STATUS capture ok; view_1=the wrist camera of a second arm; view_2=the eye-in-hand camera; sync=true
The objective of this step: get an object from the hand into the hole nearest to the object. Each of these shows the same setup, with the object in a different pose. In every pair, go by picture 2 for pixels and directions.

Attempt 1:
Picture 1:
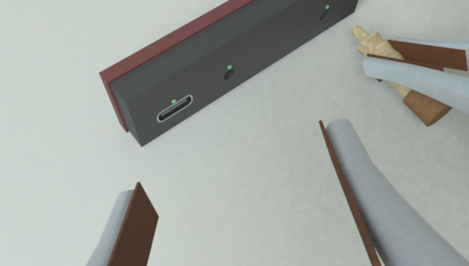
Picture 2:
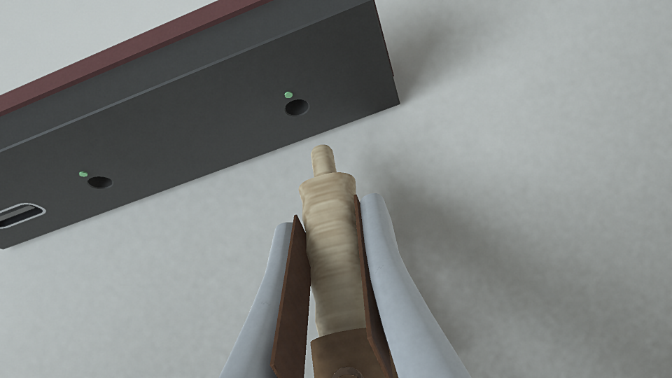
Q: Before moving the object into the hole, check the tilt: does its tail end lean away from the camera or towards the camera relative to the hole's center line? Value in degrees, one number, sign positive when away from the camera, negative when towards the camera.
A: 1
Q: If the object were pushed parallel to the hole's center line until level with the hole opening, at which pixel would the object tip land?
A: (308, 98)

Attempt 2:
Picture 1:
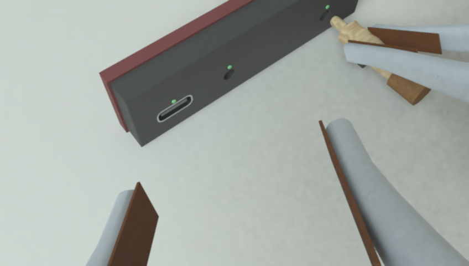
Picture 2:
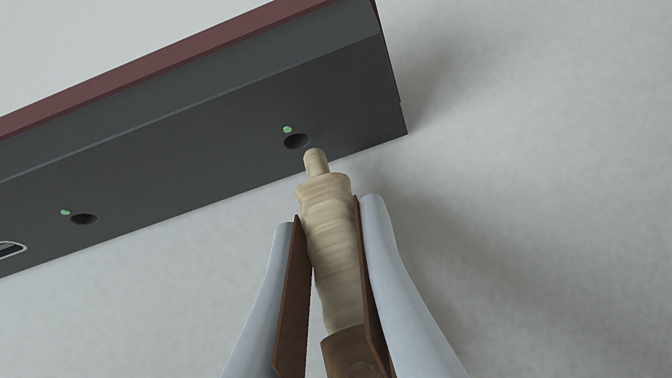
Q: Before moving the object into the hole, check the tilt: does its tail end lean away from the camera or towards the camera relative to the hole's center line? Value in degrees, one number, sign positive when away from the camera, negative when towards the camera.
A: -2
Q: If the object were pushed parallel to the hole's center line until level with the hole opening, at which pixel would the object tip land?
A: (310, 141)

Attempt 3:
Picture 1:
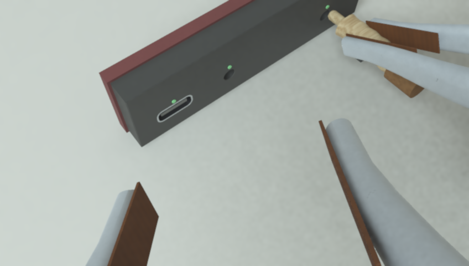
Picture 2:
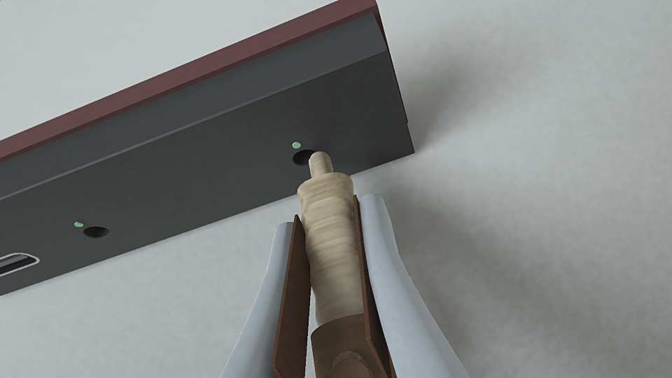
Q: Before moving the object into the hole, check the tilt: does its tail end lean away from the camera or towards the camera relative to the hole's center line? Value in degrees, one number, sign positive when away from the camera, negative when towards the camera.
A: -4
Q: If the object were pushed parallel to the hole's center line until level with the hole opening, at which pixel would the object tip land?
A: (318, 154)

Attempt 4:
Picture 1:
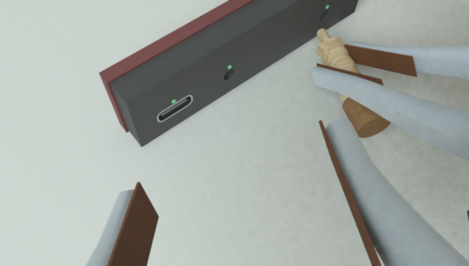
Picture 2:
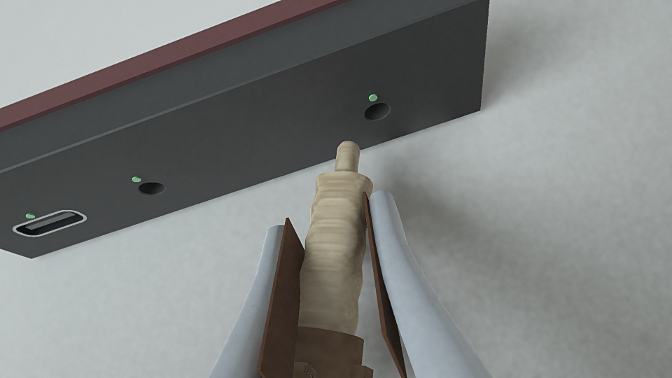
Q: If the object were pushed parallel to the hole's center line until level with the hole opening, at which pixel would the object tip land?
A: (343, 124)

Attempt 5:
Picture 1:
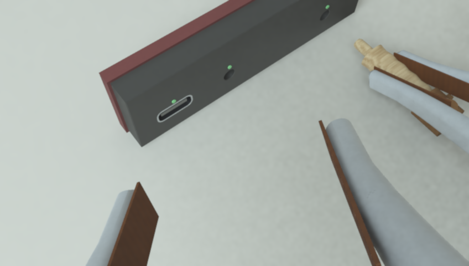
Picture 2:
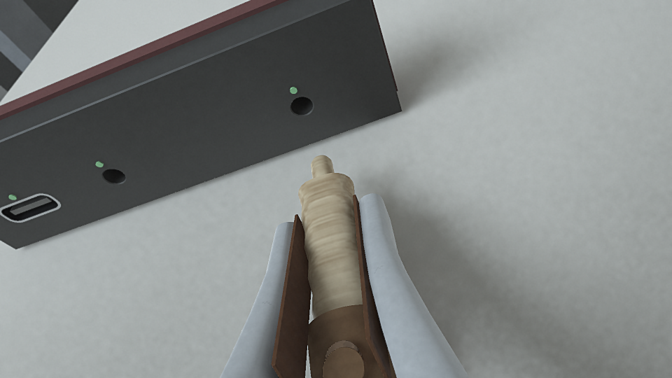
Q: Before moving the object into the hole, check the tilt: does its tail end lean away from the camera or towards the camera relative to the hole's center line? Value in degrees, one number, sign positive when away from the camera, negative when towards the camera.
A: 0
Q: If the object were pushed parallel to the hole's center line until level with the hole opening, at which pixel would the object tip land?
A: (311, 109)

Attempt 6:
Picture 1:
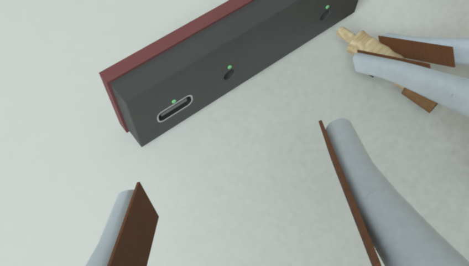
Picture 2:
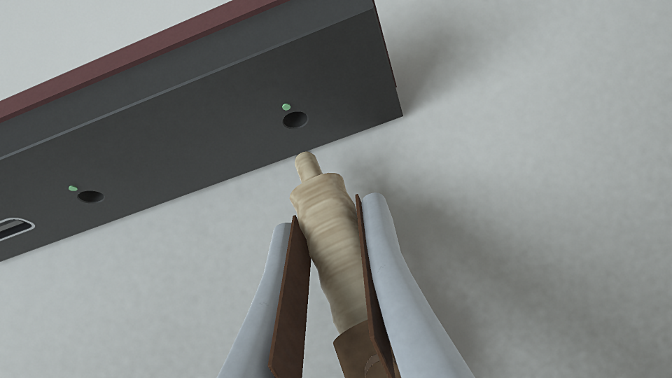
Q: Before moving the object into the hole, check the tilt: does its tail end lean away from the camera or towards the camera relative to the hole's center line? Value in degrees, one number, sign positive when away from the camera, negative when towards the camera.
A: -2
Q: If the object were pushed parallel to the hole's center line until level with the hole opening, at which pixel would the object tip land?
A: (296, 123)
